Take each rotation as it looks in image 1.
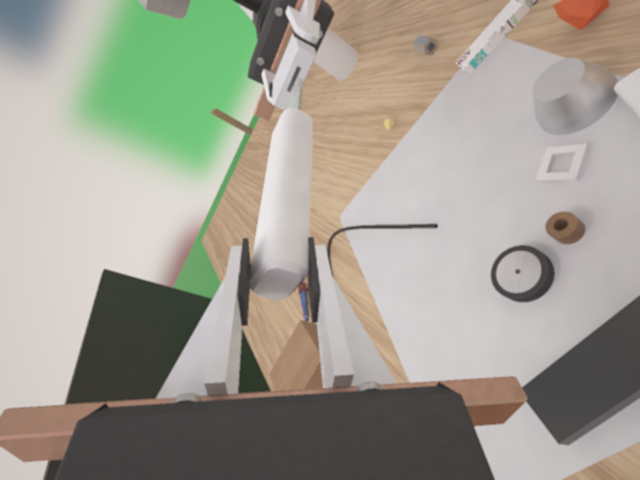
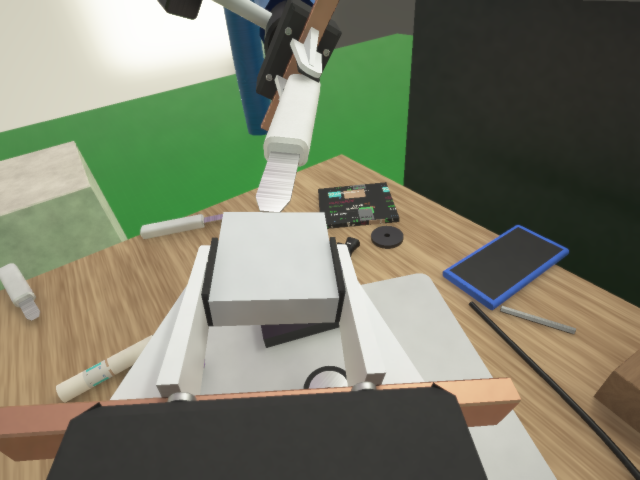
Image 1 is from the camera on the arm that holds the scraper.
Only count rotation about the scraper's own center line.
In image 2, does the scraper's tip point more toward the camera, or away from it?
toward
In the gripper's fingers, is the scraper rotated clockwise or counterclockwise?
clockwise
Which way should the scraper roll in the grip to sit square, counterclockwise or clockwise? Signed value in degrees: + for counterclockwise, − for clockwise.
24
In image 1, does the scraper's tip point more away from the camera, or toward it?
away
